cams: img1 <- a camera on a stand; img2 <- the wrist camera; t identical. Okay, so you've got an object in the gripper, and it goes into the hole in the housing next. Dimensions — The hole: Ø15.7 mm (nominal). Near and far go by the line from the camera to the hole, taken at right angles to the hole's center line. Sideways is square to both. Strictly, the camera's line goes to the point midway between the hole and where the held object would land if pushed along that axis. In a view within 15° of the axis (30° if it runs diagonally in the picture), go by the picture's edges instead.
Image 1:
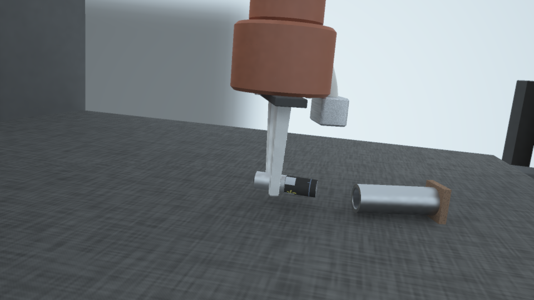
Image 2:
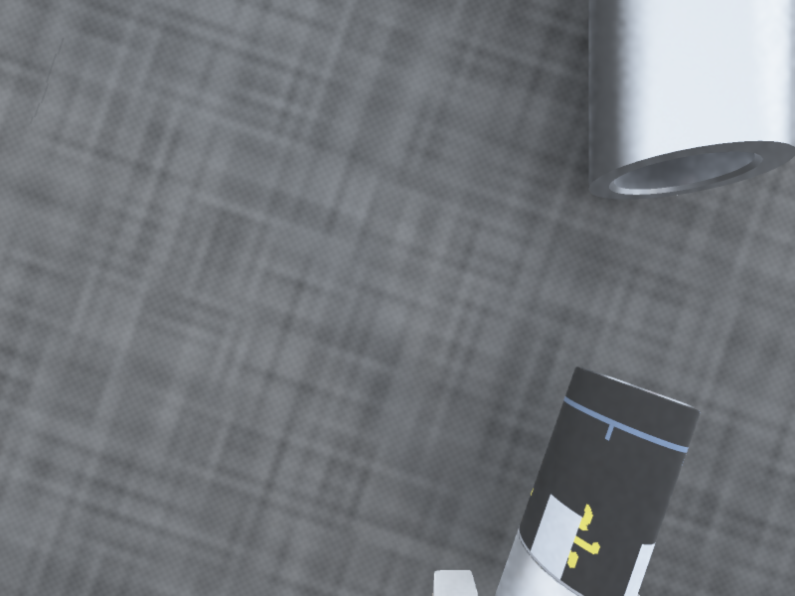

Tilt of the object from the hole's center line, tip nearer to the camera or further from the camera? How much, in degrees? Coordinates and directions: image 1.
19 degrees nearer
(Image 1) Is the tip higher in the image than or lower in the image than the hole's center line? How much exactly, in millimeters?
6.2 mm higher
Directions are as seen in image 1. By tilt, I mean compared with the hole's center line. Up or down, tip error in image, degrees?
Down 6°
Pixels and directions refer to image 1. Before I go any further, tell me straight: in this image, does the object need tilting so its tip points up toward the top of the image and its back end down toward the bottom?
Yes
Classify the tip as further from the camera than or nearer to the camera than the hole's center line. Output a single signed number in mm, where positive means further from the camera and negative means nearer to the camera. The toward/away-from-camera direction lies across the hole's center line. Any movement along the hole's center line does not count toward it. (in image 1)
+7.6
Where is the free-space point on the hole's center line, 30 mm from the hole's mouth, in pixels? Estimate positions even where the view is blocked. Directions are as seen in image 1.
(318, 196)
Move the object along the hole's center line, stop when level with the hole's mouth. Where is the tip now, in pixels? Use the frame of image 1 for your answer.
(352, 190)
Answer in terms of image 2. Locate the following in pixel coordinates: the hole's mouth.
(677, 176)
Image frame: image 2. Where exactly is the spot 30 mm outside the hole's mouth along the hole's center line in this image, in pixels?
(677, 380)
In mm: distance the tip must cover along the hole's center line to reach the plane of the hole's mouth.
29.7 mm
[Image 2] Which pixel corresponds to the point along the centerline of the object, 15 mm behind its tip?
(596, 489)
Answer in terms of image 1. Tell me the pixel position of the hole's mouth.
(355, 198)
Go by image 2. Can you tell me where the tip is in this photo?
(633, 385)
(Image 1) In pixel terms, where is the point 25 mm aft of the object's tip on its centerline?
(285, 184)
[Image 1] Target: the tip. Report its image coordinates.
(316, 188)
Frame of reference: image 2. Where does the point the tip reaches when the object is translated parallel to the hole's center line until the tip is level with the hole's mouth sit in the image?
(633, 166)
